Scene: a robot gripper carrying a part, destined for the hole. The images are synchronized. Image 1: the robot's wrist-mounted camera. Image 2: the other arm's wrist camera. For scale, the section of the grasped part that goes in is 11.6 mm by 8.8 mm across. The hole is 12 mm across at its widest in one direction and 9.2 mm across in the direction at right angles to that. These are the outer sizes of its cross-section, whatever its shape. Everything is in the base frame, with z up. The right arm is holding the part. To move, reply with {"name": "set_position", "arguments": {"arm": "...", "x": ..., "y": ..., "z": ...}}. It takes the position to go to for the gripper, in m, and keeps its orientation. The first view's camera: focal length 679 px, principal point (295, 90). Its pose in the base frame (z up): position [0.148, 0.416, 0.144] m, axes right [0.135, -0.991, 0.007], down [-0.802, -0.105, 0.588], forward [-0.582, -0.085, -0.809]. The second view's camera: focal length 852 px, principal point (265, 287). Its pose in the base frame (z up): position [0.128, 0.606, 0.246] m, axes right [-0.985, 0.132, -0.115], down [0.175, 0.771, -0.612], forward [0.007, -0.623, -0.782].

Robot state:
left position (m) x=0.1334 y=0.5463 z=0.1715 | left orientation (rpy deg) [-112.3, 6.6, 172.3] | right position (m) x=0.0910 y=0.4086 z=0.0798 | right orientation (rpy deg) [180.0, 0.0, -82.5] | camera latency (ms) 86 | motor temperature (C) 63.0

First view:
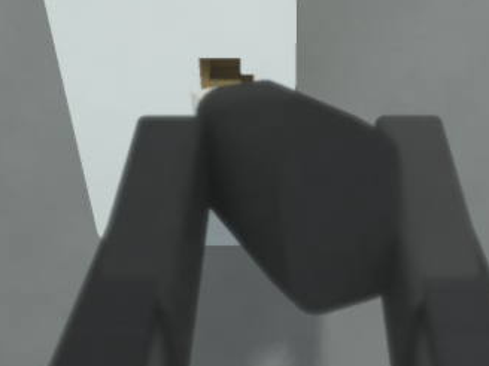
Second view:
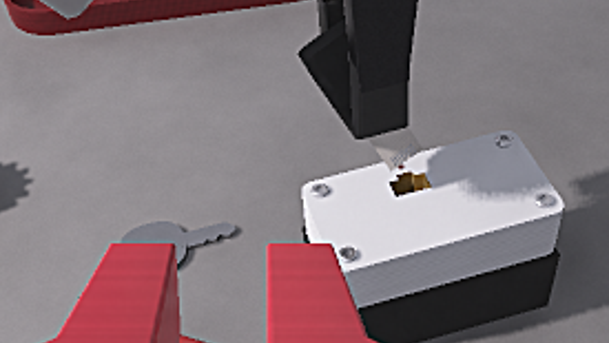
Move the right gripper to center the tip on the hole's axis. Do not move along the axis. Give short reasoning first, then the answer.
Now at x=0.0910 y=0.4086 z=0.0798
Move by x=-0.0020 y=-0.0001 z=0.0000
x: 0.0910 - 0.0020 = 0.0890
y: 0.4086 - 0.0001 = 0.4085
z: 0.0798 + 0.0000 = 0.0798
=> {"name": "set_position", "arguments": {"arm": "right", "x": 0.0890, "y": 0.4085, "z": 0.0798}}
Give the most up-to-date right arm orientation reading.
[180.0, 0.0, -82.5]
